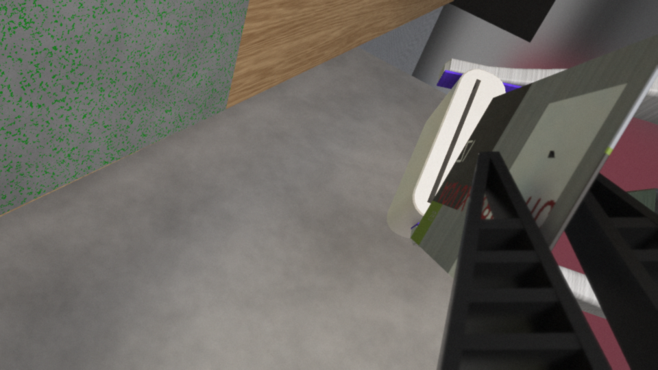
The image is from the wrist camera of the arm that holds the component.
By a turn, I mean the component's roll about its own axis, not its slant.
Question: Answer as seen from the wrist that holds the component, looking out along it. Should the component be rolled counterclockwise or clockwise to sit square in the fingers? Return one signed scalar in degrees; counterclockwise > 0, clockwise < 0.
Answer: 30

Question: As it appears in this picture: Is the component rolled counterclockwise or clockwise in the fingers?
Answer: Clockwise

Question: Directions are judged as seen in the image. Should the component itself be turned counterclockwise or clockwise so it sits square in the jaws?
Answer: Counterclockwise
